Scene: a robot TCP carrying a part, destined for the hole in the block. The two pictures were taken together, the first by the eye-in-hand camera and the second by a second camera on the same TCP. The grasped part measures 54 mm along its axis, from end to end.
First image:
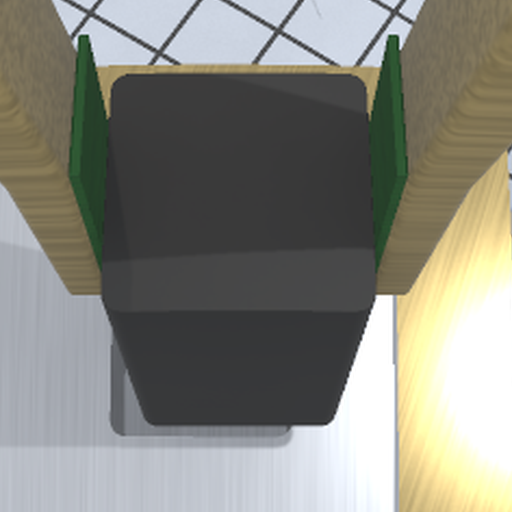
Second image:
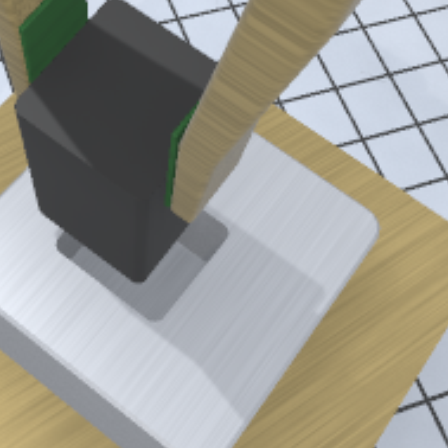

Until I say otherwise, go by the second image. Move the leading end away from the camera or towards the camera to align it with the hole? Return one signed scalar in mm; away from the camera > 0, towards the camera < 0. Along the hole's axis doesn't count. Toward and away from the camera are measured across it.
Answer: -2.9
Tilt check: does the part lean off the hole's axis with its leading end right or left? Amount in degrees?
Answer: 3.7° right
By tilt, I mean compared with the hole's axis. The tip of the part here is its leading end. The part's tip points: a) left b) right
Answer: b
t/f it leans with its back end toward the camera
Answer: true
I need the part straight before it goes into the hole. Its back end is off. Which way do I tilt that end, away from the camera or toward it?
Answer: Away from the camera.
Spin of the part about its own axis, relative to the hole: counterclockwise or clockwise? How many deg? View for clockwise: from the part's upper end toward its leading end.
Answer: 0.2° counterclockwise
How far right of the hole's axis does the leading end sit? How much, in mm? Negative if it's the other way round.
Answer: -5.8
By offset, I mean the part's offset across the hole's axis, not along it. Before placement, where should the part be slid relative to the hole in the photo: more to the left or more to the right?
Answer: It should be slid more to the right.
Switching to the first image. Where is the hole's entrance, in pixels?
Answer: x=201, y=345
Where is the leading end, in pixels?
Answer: x=239, y=333
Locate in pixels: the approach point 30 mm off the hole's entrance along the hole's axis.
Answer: x=194, y=314
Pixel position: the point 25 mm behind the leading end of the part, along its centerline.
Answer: x=239, y=277
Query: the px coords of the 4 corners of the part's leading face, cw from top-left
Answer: x=147, y=246, x=331, y=246, x=336, y=426, x=142, y=426
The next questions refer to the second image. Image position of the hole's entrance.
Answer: x=143, y=238
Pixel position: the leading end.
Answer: x=127, y=197
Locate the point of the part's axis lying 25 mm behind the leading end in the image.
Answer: x=127, y=155
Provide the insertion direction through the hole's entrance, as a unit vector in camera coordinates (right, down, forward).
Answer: [-0.09, 0.52, 0.85]
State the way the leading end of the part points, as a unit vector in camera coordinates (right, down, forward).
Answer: [0.00, 0.41, 0.91]
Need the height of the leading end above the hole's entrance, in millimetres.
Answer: 13.4
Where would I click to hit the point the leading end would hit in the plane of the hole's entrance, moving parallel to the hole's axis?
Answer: x=122, y=222
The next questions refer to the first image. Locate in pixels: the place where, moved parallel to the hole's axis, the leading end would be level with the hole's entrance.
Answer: x=239, y=346
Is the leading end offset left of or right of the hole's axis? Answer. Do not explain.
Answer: Right
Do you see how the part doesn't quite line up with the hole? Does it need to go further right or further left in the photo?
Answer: It needs to go further left.
